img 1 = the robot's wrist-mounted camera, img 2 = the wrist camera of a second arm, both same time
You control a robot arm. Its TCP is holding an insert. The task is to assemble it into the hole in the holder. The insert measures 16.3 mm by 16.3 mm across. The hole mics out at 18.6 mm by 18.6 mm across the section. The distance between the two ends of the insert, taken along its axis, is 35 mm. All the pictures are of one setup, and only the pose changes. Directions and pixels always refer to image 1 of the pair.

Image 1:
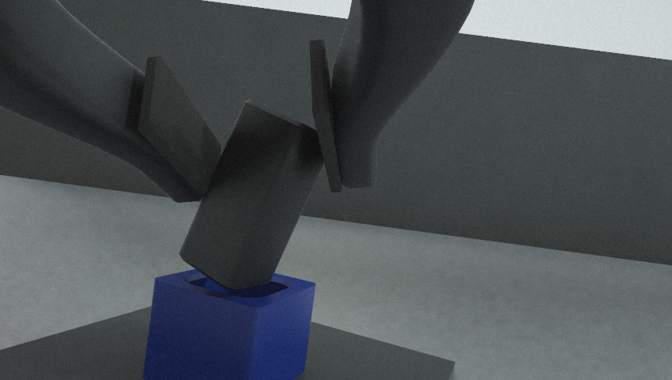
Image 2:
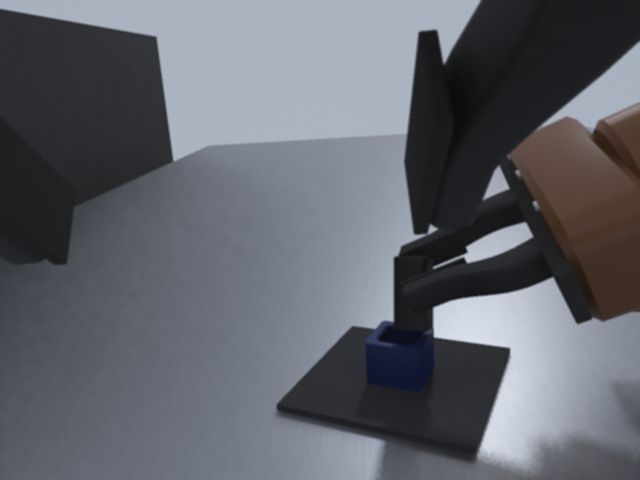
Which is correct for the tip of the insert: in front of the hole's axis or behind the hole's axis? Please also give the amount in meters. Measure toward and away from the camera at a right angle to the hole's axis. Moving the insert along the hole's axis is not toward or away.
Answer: In front, 0.0059 m
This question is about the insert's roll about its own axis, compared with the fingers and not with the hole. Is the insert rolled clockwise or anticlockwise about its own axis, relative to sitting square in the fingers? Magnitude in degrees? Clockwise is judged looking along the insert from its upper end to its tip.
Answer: Clockwise, 22 degrees
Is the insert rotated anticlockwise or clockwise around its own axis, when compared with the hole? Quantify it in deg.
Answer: Clockwise, 1 degree
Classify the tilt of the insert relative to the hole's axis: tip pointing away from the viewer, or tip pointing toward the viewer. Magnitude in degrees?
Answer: Away, 6 degrees
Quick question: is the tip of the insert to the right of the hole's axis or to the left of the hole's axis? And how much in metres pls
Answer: Left, 0.0037 m

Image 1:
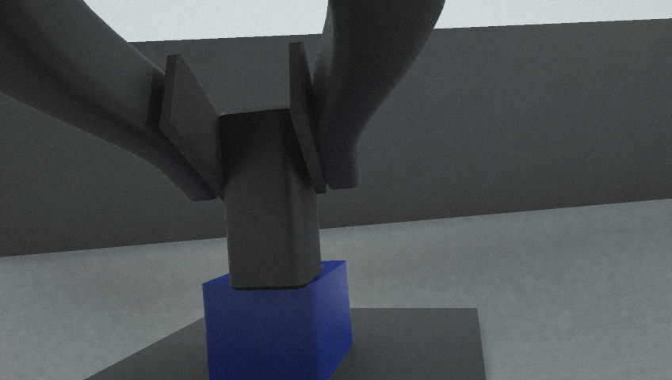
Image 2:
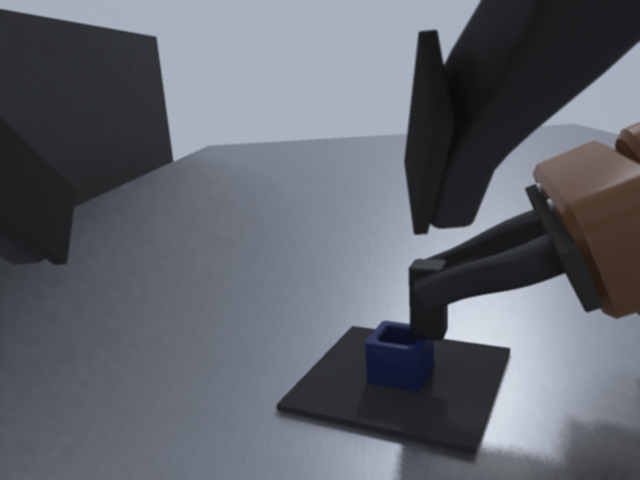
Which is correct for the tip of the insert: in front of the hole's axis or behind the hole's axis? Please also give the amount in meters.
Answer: In front, 0.0140 m
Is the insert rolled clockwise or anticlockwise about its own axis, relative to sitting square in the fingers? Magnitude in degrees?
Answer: Clockwise, 9 degrees
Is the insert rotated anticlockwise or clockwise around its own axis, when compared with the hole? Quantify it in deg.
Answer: Anticlockwise, 4 degrees
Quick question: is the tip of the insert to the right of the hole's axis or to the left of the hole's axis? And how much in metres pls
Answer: Left, 0.0005 m

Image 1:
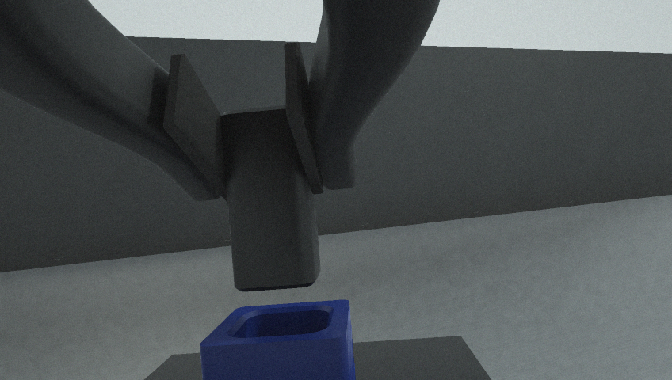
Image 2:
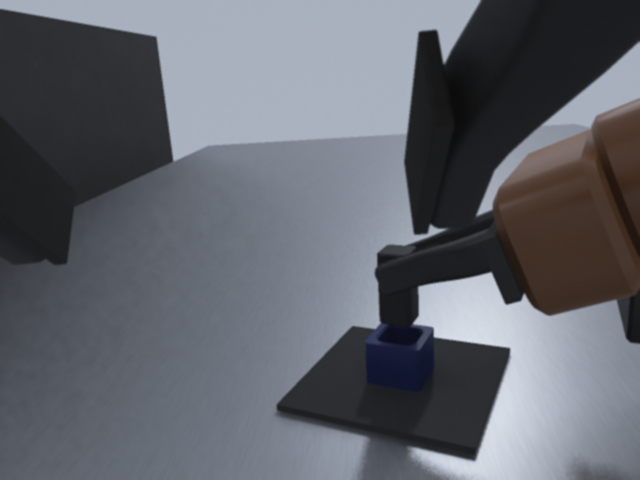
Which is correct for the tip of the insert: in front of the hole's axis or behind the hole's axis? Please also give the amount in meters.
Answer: 0.0000 m
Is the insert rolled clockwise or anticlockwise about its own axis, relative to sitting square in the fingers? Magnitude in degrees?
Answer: 0 degrees
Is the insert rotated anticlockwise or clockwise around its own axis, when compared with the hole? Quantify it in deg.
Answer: 0 degrees
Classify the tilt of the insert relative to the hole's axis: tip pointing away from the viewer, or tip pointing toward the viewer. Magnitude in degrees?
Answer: 0 degrees
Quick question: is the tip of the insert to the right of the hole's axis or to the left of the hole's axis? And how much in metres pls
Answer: 0.0000 m

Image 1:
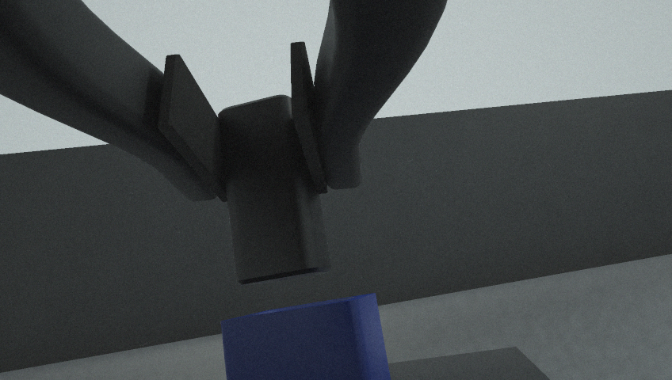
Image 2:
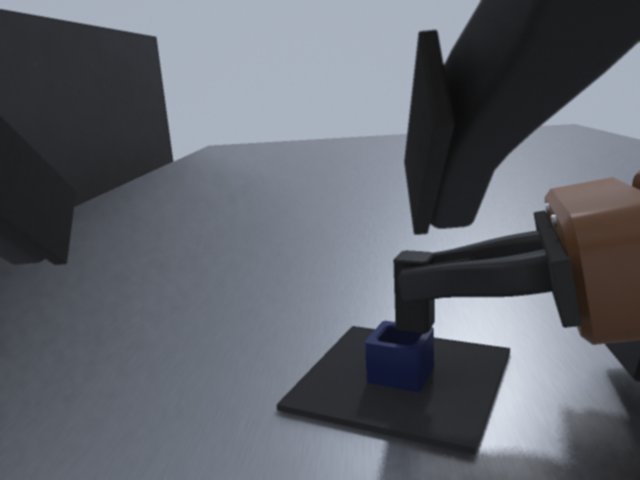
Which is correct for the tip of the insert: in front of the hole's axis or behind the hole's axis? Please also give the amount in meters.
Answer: In front, 0.0075 m
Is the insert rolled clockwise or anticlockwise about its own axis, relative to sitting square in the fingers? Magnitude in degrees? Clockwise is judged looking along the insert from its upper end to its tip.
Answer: Clockwise, 8 degrees
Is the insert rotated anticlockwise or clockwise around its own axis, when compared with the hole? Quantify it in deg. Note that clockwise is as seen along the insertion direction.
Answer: Anticlockwise, 1 degree
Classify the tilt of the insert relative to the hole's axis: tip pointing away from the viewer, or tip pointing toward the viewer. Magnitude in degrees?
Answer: 0 degrees
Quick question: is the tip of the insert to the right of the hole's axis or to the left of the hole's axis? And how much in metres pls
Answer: Left, 0.0030 m

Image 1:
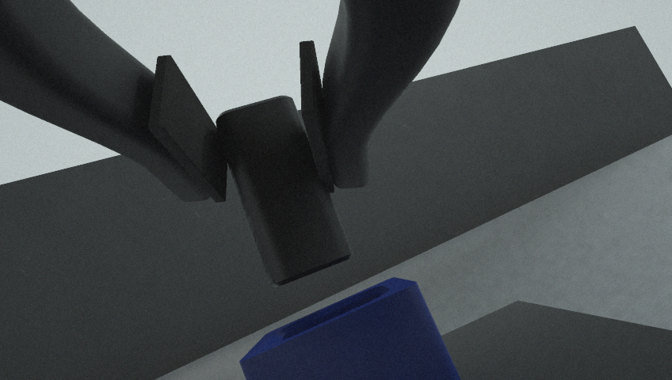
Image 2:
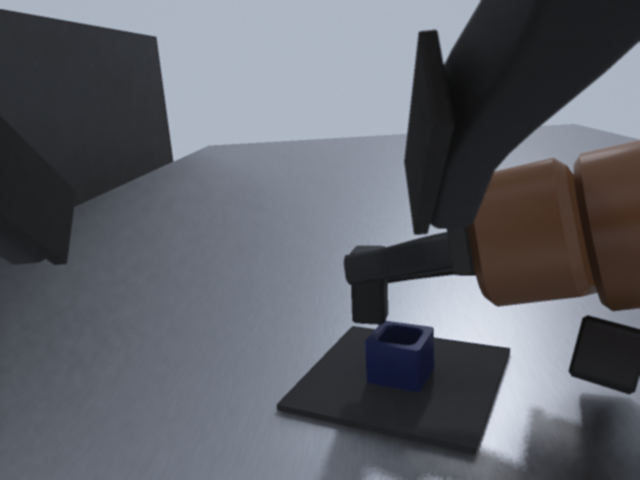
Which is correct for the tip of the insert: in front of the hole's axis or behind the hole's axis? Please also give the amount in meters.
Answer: Behind, 0.0146 m
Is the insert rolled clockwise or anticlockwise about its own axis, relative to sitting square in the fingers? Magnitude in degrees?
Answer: Anticlockwise, 15 degrees
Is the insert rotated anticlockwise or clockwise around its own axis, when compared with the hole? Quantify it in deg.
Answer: Anticlockwise, 11 degrees
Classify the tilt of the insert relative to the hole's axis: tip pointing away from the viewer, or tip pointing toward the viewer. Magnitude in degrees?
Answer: 0 degrees
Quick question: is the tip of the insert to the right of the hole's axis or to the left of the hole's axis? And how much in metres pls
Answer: Left, 0.0004 m

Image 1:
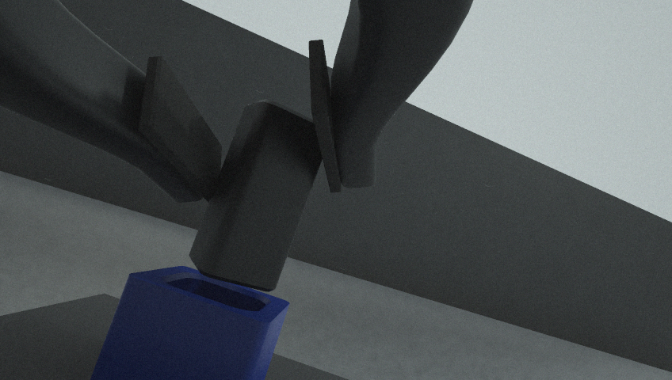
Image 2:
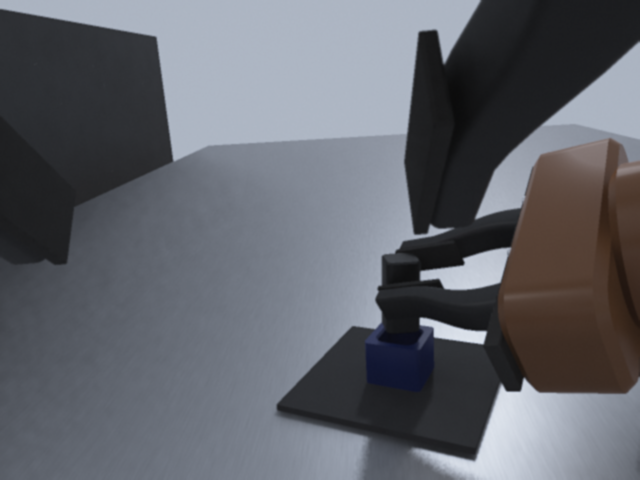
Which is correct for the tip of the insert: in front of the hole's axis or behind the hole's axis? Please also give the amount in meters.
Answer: In front, 0.0002 m
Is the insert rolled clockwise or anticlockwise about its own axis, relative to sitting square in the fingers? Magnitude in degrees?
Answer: Anticlockwise, 32 degrees
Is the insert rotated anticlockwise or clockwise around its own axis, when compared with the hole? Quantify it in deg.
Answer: Anticlockwise, 31 degrees
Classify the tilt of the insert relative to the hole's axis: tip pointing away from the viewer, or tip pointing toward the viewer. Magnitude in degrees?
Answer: Away, 2 degrees
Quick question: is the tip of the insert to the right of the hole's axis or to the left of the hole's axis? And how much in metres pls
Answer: Right, 0.0010 m
